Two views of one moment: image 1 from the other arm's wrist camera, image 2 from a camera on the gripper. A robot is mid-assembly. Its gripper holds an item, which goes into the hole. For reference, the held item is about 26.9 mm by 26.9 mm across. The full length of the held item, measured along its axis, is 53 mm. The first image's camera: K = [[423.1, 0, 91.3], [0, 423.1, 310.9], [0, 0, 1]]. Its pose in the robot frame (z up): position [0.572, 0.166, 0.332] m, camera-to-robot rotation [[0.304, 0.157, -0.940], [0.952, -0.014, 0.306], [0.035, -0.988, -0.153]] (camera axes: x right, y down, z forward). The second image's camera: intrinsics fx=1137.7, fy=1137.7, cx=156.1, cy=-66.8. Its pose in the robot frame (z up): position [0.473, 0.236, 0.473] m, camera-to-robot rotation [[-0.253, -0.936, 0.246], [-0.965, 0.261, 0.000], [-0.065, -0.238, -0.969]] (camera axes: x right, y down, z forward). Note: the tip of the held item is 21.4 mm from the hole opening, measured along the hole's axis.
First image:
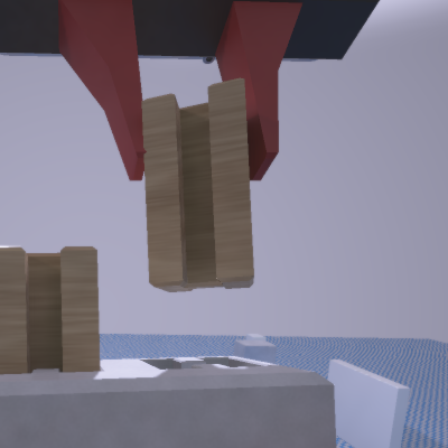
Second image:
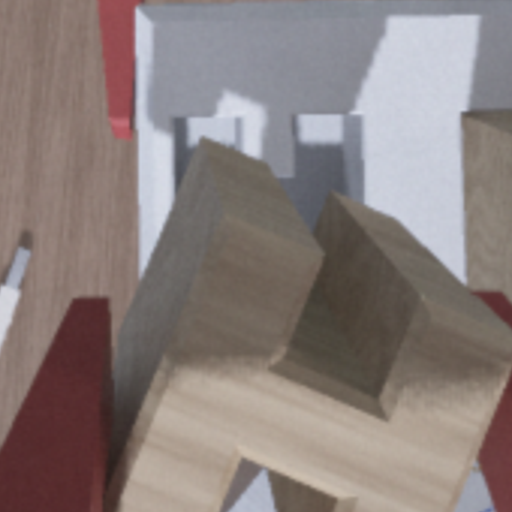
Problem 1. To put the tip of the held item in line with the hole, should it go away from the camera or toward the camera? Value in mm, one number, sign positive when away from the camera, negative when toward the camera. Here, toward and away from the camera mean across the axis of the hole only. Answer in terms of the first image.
-4
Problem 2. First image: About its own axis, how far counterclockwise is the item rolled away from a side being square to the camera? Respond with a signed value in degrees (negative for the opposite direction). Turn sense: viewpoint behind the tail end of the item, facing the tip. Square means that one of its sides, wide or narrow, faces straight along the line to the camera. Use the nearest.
-5
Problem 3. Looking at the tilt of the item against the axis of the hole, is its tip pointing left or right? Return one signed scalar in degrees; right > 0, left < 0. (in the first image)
1
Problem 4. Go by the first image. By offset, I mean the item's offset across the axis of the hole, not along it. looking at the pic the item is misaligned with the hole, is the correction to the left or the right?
to the left
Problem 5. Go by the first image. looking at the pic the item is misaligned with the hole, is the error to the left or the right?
to the right
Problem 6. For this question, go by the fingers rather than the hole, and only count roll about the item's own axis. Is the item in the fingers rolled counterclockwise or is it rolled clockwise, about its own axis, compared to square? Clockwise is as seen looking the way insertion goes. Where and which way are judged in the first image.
Clockwise
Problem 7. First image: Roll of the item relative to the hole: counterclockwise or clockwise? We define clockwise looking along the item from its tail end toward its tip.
Clockwise
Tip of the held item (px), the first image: x=204, y=287
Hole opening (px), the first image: x=198, y=362
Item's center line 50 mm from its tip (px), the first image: x=197, y=119
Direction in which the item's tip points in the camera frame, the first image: [0.04, 1.00, -0.03]
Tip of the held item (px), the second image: x=256, y=272
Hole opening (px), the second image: x=269, y=212
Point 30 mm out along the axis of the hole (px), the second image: x=290, y=259
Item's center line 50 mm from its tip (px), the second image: x=308, y=420
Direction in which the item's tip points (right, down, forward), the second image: [0.00, 0.05, 1.00]
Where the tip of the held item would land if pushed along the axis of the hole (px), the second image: x=246, y=237
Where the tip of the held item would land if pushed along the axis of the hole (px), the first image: x=206, y=360
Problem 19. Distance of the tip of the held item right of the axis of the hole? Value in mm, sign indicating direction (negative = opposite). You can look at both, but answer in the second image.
-3
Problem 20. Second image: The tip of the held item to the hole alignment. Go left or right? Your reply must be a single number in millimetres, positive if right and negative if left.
3
